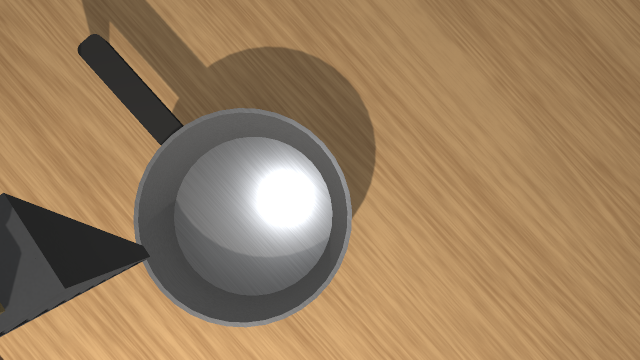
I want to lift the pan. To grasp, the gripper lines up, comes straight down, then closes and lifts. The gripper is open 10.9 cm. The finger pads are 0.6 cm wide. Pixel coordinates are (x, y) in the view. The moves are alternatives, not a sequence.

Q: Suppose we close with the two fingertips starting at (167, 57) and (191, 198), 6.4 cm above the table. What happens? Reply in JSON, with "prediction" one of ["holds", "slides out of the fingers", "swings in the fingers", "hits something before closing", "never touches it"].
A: {"prediction": "never touches it"}

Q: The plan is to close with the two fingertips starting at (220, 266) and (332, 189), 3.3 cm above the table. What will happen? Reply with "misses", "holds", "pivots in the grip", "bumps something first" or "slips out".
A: bumps something first
